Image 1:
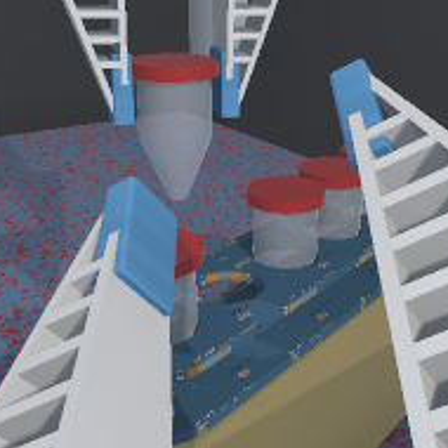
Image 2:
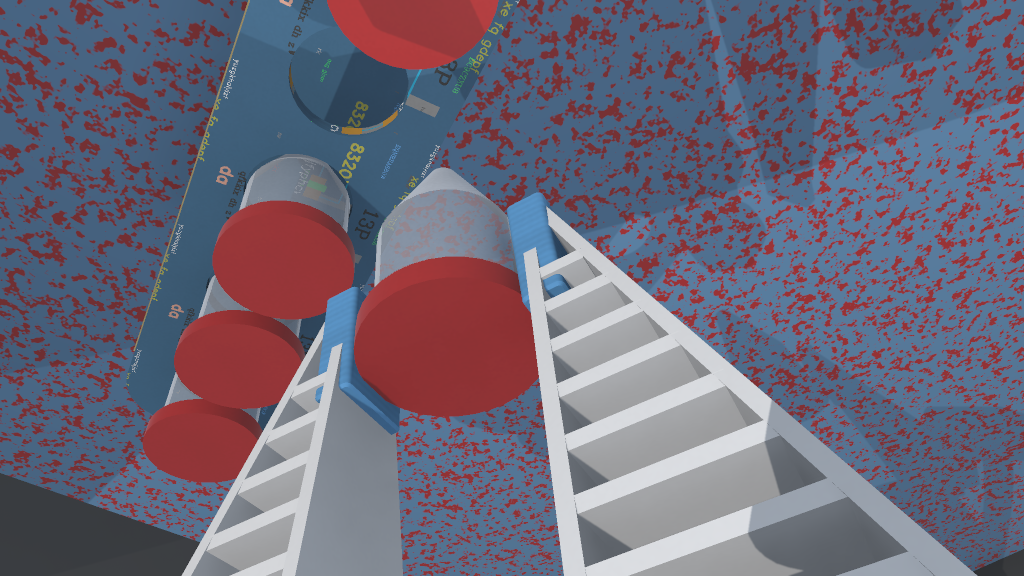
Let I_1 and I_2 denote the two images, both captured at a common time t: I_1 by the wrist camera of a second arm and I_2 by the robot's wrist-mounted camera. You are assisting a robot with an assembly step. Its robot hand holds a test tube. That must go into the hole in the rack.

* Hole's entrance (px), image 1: (227, 285)
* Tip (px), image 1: (177, 197)
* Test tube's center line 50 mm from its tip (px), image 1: (173, 70)
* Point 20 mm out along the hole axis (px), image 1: (227, 238)
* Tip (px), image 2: (443, 180)
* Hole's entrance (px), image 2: (349, 84)
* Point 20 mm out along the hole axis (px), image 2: (343, 122)
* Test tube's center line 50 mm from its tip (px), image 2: (452, 336)
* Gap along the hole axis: 32 mm
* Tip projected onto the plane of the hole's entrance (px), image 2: (438, 113)
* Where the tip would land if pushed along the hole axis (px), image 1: (180, 272)
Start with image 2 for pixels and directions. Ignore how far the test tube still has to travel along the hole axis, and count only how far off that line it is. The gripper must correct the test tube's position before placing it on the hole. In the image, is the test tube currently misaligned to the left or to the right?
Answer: To the right
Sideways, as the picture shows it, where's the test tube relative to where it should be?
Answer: Too far right
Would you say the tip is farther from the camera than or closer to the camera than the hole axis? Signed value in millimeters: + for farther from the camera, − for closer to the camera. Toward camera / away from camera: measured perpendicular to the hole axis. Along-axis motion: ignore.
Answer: +6
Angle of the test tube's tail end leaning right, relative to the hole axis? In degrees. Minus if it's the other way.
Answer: 0
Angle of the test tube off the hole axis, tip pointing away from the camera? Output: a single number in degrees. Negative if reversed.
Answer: 0
